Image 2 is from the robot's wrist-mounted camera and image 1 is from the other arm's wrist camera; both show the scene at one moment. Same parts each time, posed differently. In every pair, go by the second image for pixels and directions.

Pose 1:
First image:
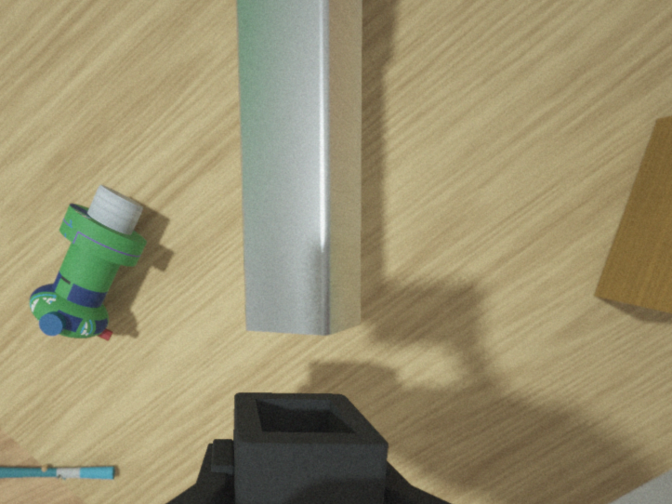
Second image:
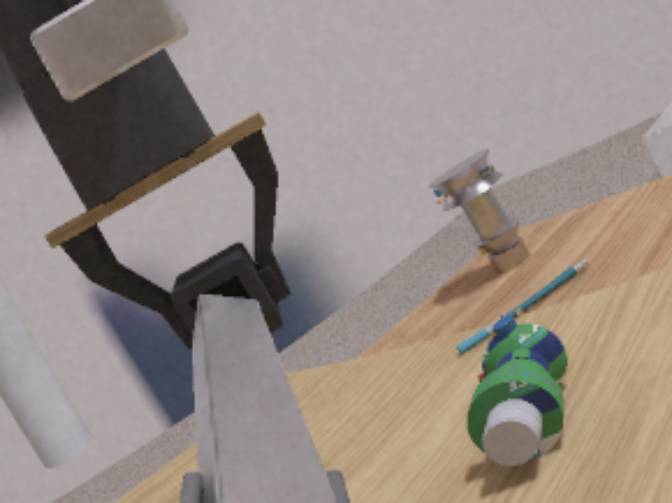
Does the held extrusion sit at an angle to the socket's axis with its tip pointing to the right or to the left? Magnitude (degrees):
Left, 4°

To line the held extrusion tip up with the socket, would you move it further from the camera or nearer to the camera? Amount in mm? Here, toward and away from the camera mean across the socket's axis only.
Further, 2 mm

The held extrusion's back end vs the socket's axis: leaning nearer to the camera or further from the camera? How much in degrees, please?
0°
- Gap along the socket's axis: 22 mm

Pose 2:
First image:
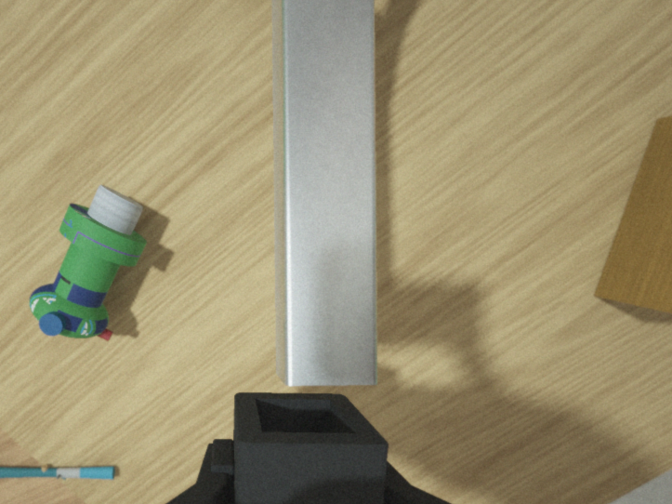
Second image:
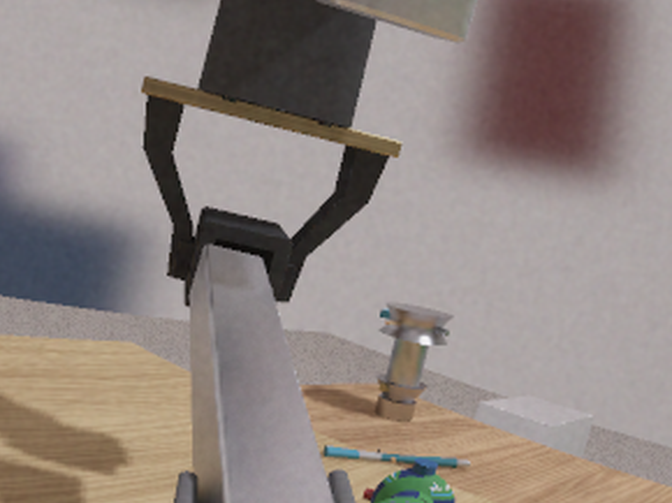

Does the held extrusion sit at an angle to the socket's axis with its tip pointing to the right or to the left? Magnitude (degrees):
Right, 2°

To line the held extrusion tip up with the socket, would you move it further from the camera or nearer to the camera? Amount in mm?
Further, 2 mm

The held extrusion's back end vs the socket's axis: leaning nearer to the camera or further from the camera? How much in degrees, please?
Further, 8°
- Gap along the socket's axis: 9 mm

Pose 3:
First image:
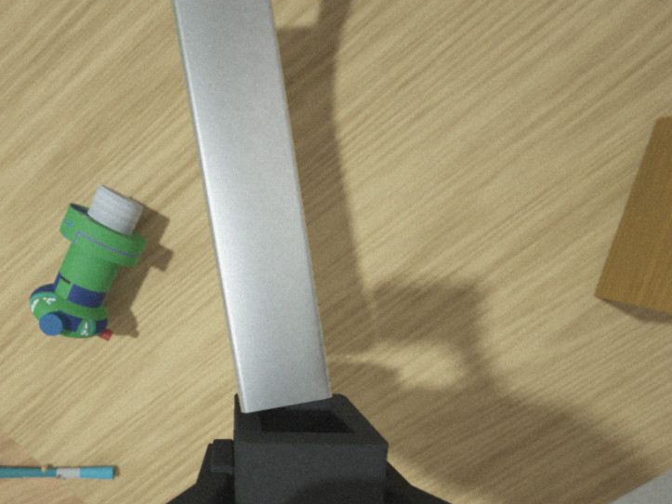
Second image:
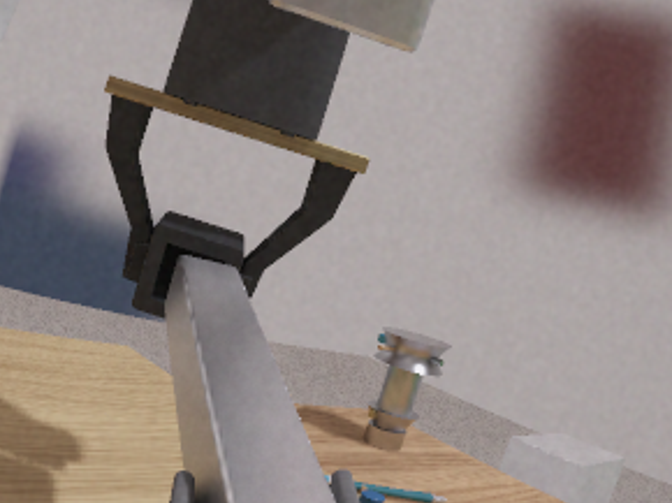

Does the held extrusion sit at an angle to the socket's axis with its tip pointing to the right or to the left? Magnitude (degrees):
Left, 11°

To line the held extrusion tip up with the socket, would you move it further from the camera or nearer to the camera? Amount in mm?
0 mm

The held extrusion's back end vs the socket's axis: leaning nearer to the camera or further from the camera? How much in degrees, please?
Further, 5°
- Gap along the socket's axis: 5 mm

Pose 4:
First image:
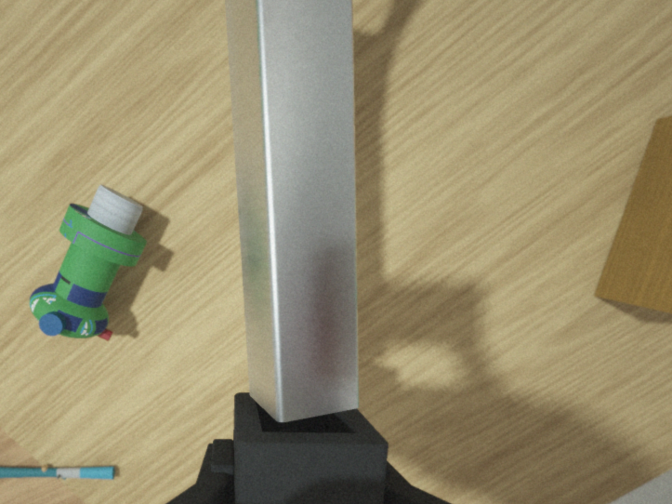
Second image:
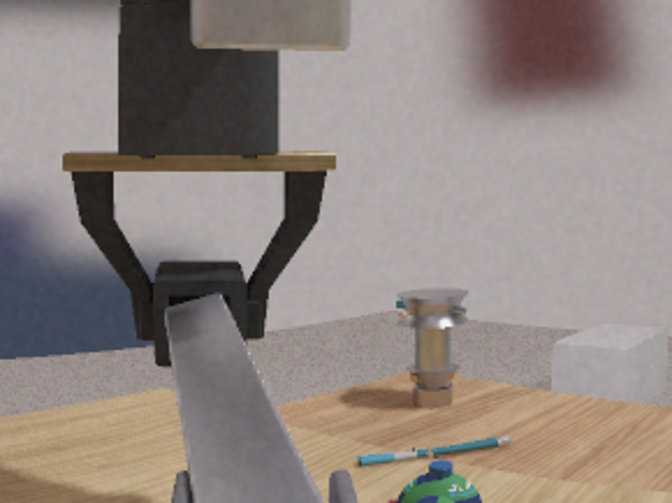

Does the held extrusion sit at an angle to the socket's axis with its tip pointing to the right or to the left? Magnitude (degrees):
Left, 5°

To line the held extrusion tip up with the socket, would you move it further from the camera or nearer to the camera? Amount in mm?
0 mm

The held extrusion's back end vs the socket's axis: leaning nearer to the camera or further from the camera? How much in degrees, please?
0°
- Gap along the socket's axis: 4 mm

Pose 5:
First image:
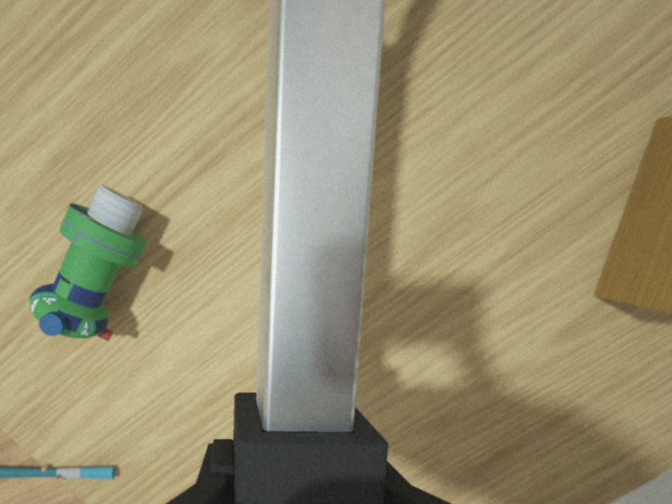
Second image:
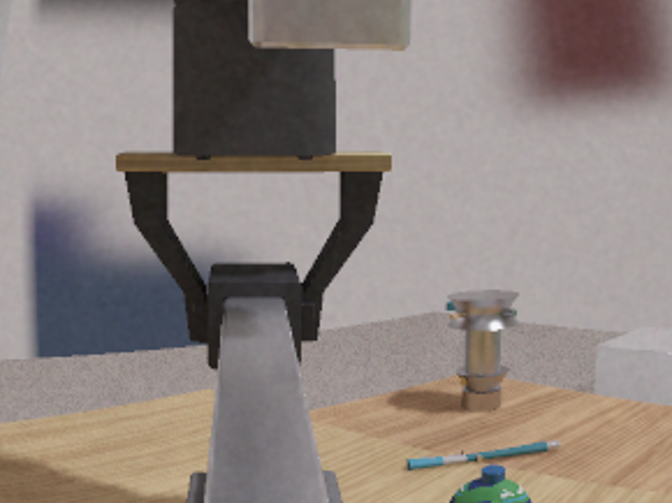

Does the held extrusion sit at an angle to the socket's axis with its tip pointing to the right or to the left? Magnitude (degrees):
0°

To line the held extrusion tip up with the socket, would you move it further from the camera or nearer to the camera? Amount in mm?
0 mm

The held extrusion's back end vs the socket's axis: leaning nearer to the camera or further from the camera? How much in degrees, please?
0°
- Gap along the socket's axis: 0 mm

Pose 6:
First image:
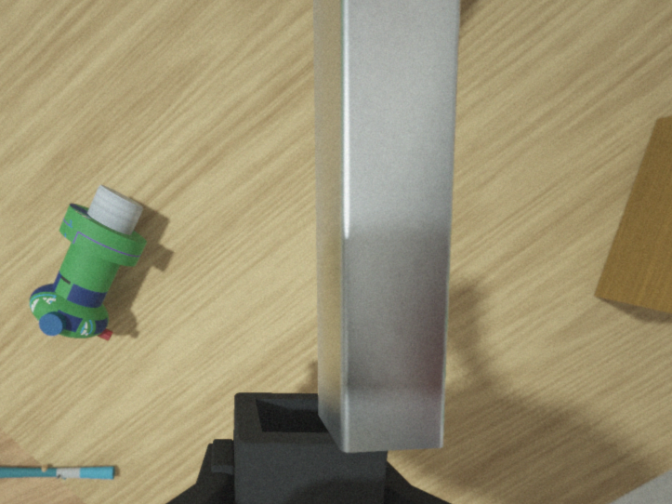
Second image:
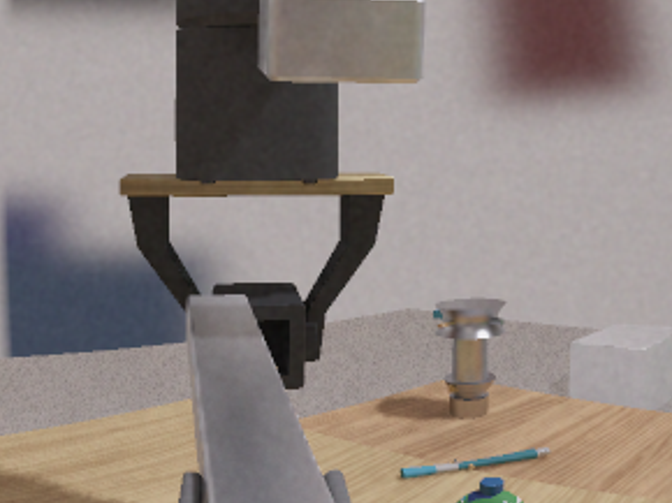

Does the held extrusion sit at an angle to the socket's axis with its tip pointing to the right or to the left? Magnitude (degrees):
Left, 4°

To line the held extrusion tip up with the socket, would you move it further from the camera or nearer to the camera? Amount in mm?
Further, 11 mm

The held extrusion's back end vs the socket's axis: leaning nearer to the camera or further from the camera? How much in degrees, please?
Further, 1°
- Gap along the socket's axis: 1 mm
